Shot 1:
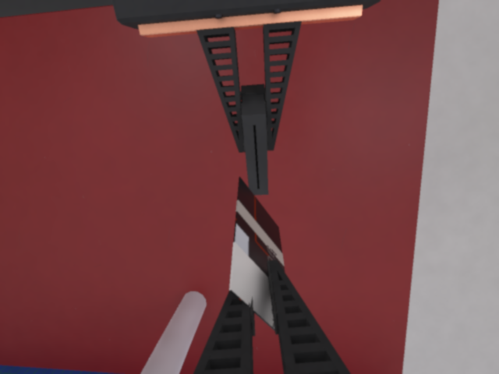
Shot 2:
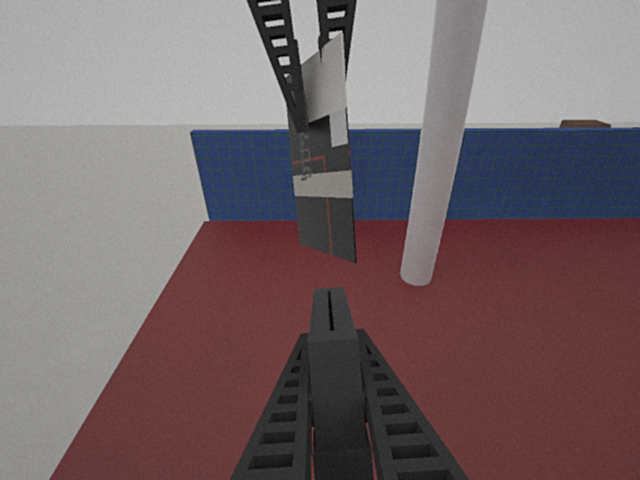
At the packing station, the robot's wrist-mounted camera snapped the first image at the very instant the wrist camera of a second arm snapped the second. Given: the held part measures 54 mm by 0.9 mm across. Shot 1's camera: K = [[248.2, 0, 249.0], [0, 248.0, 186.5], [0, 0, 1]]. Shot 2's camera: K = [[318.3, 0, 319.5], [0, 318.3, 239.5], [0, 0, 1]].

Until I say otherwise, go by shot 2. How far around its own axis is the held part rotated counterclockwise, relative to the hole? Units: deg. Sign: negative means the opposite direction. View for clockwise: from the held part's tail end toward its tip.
29
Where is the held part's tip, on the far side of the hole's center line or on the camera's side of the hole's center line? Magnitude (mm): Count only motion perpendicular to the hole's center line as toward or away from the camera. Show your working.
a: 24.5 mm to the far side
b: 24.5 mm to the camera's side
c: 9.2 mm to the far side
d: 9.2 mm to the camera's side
Shot 2: tip at [324, 252], hole at [330, 306]
Shot 1: tip at [260, 203], hole at [256, 160]
Let g be the gap along the axis, d the offset away from shot 2's camera, and s the offset to the right in shot 2
s ≈ -0.8 mm
In shot 2 it looks 25.9 mm out along the axis: 0.96 g + 0.28 d = 25.9
In shot 1 it looks 31.4 mm out along the axis: 0.56 g + 0.83 d + 0.02 s = 31.4
Solving: g = 19.8 mm, d = 24.5 mm
Final answer: a
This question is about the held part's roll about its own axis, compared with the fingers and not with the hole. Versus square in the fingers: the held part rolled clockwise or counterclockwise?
counterclockwise
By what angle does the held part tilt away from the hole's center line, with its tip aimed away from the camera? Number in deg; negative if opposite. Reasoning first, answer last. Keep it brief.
If it were straight, the held part would be seen about 83° from end-on
It's seen about 76° from end-on
Its tail end leans 83 - 76 = 7° towards the camera, so its tip points away from the camera
Final answer: 7
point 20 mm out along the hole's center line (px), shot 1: [257, 177]
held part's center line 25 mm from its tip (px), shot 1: [261, 227]
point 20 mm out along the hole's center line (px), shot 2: [326, 258]
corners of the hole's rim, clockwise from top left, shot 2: [327, 291], [330, 290], [334, 329], [329, 330]
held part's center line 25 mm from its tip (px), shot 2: [319, 200]
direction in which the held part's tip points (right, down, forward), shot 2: [0.08, 0.98, 0.20]
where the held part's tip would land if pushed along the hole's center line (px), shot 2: [327, 292]
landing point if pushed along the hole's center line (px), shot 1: [259, 186]
